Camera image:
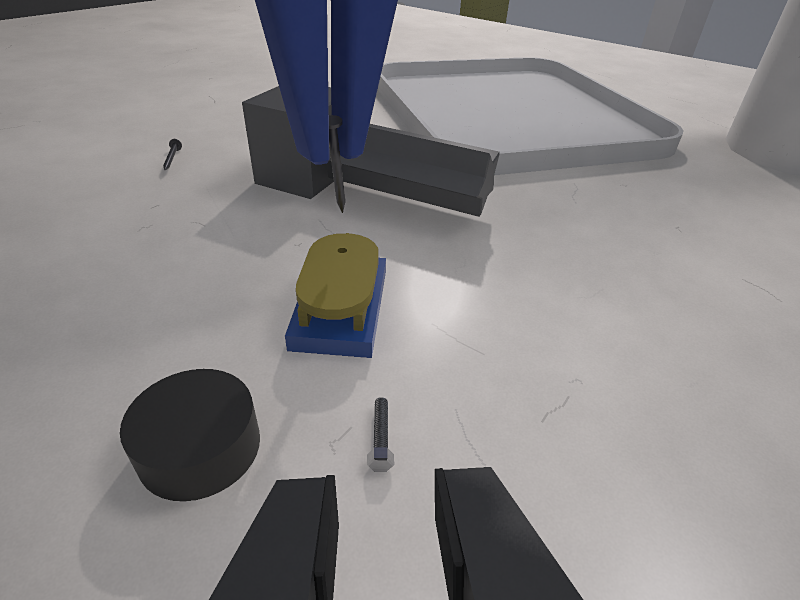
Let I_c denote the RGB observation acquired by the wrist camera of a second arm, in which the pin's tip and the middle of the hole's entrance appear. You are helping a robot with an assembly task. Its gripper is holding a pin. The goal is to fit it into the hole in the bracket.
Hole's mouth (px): (342, 250)
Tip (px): (342, 212)
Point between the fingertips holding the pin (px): (330, 156)
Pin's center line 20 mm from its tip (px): (335, 159)
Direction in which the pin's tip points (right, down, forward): [0.02, 0.69, 0.72]
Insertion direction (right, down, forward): [-0.04, 0.76, 0.64]
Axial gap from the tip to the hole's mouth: 1.5 cm
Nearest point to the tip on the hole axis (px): (340, 213)
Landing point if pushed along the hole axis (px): (343, 249)
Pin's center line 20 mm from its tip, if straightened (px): (340, 156)
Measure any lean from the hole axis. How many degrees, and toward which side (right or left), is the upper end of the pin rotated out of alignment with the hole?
4° to the left
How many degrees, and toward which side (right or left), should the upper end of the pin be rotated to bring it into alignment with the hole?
4° to the right
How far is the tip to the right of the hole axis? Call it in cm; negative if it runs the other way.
0.1
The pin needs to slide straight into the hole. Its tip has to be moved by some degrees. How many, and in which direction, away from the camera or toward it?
6 degrees, toward the camera.
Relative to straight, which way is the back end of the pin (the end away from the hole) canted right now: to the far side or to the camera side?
Camera side
